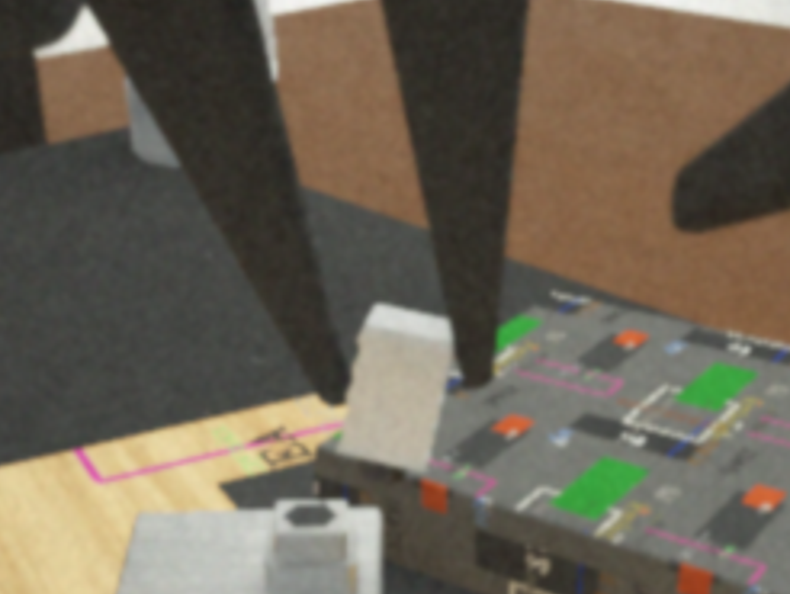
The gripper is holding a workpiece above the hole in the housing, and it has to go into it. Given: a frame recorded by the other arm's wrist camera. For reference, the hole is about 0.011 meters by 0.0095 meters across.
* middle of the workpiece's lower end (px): [379, 475]
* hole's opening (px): [310, 515]
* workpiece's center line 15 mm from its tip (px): [395, 400]
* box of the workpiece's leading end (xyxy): [357, 465, 401, 484]
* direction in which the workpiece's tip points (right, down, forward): [-0.18, 0.90, 0.39]
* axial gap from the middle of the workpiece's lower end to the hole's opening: 9.0 mm
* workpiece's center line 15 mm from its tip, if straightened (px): [378, 403]
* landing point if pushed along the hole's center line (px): [380, 516]
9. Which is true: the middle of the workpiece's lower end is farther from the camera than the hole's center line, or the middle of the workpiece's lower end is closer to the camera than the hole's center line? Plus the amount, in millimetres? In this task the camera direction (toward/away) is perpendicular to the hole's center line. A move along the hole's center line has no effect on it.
0.8 mm closer
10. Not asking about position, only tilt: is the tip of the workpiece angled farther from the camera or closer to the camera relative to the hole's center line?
closer
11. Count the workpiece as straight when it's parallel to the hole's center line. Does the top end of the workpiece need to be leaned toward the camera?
Yes
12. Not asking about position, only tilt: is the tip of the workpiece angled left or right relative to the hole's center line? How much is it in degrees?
12.3° left
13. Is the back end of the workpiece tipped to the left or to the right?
right
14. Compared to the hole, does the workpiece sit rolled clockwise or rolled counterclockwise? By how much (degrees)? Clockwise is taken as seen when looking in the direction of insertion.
Hard to tell from this view: somewhere between 22.0° clockwise and 8.0° counterclockwise. I'd look again from closer, or from another side.
